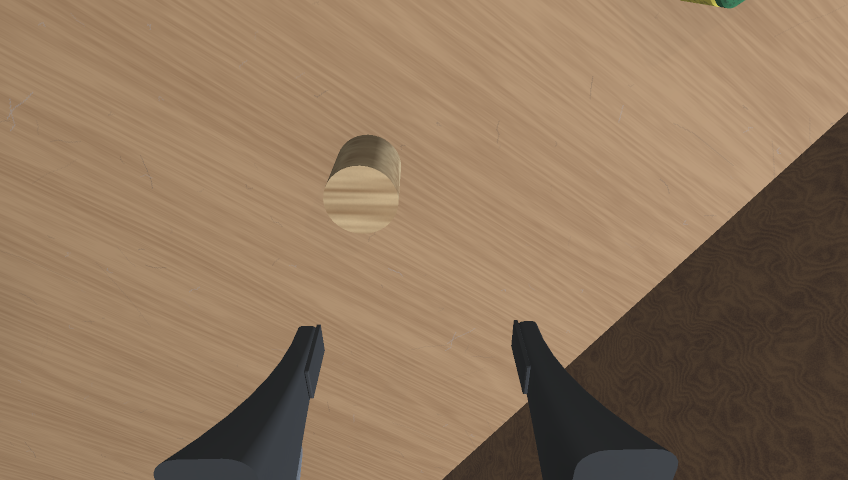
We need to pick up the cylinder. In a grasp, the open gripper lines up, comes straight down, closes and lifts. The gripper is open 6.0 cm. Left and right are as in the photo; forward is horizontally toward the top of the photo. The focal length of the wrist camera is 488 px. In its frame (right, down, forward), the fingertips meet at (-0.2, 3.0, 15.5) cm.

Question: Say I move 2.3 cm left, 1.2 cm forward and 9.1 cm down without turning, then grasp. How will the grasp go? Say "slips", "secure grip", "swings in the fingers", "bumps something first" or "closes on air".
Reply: secure grip

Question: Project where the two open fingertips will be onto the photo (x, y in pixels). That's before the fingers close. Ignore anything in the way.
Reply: (303, 186) and (431, 183)

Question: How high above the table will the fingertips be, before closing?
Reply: 1.1 cm

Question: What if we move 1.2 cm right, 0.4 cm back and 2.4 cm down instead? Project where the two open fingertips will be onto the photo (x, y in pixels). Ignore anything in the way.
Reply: (368, 300) and (532, 296)

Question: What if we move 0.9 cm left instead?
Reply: (295, 337) and (484, 333)

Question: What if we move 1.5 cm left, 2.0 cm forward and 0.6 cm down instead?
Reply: (271, 275) and (467, 271)

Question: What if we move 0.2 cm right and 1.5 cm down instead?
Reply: (334, 308) and (509, 304)

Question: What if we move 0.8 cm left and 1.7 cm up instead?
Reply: (286, 376) and (495, 371)

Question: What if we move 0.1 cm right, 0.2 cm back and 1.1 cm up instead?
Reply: (321, 365) and (521, 360)

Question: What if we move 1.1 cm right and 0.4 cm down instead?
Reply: (358, 329) and (543, 325)
